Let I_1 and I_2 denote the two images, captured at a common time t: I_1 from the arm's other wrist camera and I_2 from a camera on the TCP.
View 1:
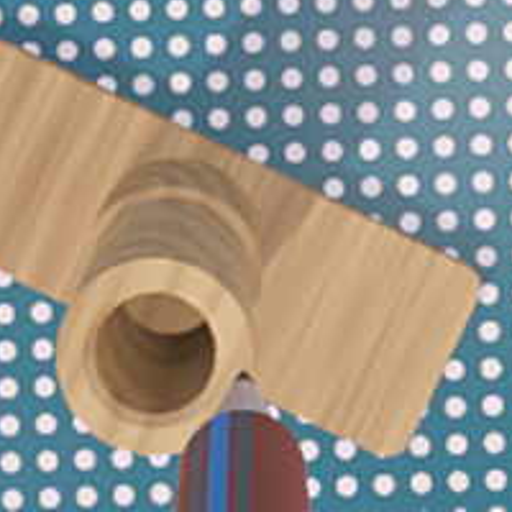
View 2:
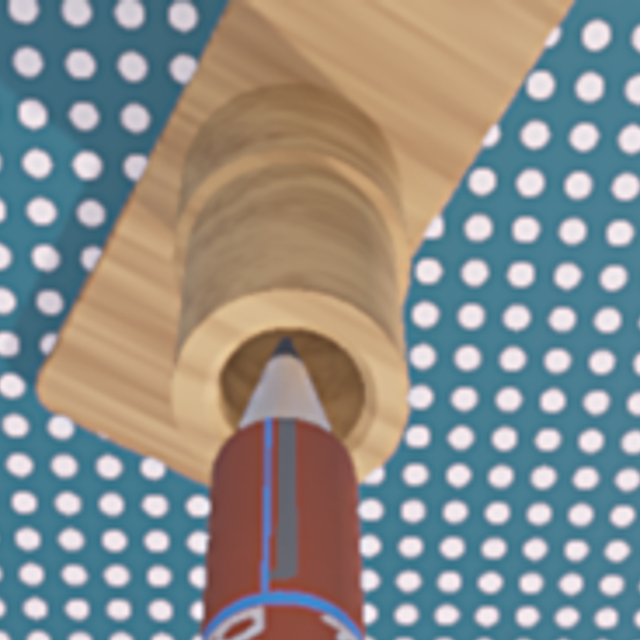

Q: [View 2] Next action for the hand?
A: Move the grasped item 15 mm away from the camera. Then guide it straight in.
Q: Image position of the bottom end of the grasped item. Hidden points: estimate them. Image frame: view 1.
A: (243, 375)
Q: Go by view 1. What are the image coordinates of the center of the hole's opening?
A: (154, 356)
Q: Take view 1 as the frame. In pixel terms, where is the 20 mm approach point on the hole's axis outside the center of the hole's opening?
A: (144, 406)
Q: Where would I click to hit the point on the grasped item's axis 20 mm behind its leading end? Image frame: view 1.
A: (243, 430)
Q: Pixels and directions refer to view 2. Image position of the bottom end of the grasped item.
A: (285, 342)
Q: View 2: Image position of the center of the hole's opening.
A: (291, 400)
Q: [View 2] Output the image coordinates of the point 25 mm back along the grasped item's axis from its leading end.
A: (284, 445)
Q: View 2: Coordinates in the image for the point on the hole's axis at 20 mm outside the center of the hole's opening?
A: (290, 479)
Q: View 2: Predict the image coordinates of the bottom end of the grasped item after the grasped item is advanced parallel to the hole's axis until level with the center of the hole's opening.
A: (286, 300)
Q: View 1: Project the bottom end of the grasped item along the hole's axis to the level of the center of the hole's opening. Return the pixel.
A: (244, 348)
